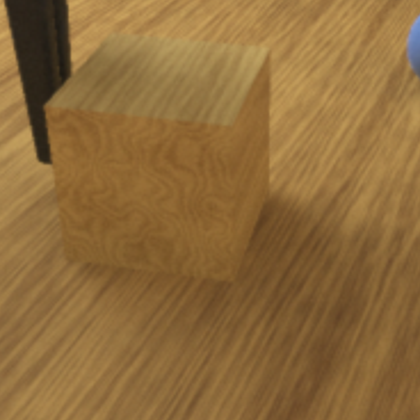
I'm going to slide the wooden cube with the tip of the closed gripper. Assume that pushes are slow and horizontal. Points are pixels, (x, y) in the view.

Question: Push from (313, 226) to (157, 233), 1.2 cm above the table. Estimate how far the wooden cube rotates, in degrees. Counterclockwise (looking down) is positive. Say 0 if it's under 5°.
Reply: -33
